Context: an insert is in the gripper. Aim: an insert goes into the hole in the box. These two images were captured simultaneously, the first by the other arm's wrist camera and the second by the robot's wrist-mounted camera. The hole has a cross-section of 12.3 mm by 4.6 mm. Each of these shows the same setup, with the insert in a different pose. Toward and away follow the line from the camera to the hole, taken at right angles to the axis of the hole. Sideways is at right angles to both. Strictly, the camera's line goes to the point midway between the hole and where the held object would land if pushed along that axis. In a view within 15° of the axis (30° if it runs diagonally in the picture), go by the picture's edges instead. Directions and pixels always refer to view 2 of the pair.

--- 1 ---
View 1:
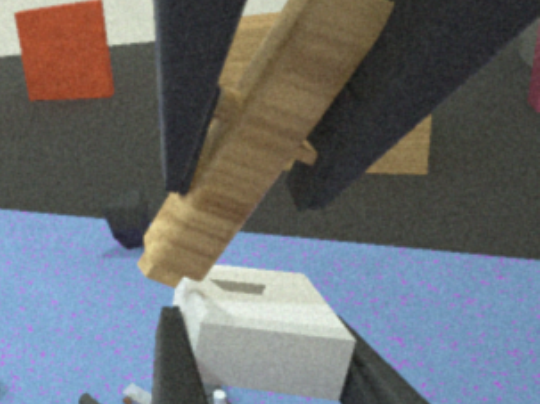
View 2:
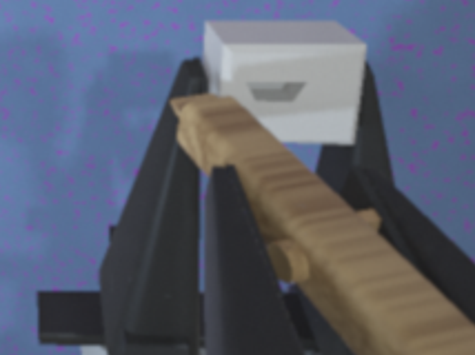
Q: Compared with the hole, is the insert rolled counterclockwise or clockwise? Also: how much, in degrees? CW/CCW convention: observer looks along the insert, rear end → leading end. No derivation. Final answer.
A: 0°

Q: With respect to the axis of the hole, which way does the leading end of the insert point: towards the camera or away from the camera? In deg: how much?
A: 18° towards

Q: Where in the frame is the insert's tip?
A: (190,102)

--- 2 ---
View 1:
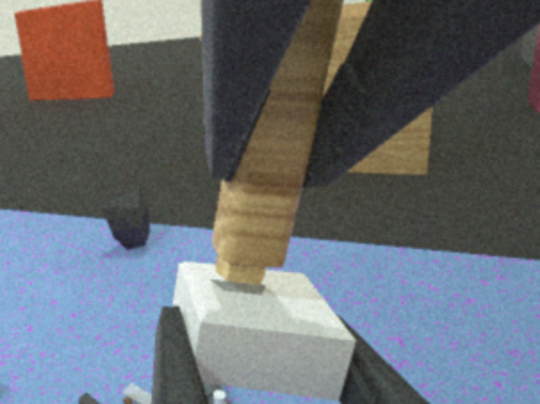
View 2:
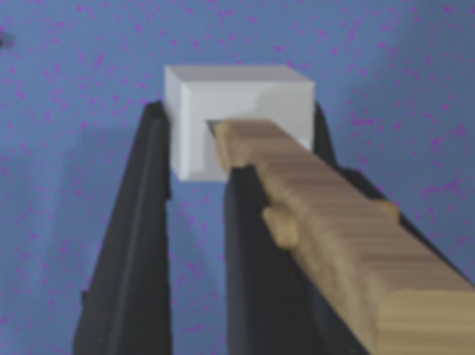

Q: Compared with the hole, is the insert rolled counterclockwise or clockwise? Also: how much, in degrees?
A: 0°

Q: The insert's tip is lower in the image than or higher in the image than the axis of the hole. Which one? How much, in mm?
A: 0.0 mm

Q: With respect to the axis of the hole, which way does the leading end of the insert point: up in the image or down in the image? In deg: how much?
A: 0°

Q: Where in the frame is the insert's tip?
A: (236,133)

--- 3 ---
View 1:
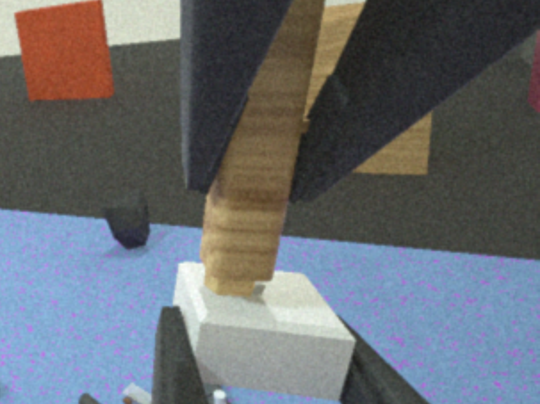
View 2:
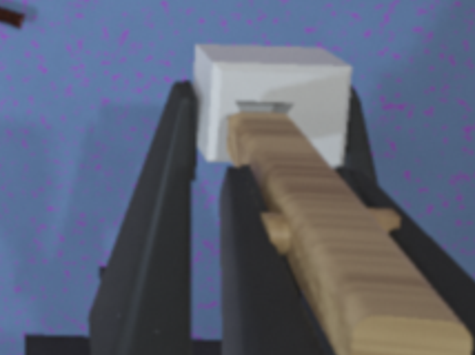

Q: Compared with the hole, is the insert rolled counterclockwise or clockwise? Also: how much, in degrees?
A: 1° counterclockwise

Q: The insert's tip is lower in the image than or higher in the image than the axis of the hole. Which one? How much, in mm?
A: 2.8 mm lower

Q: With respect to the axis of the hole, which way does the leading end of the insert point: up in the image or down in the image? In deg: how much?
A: 3° up

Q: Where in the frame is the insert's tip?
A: (250,123)
